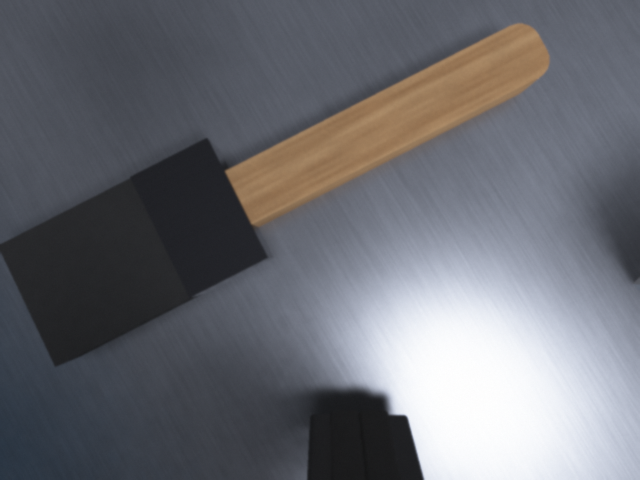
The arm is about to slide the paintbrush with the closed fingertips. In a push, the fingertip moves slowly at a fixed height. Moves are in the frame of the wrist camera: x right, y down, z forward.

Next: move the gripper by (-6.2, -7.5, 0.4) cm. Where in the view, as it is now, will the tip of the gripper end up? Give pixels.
(156, 181)

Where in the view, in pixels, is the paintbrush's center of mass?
(244, 199)

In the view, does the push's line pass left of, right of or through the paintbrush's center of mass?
Left of it

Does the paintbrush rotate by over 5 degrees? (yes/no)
yes
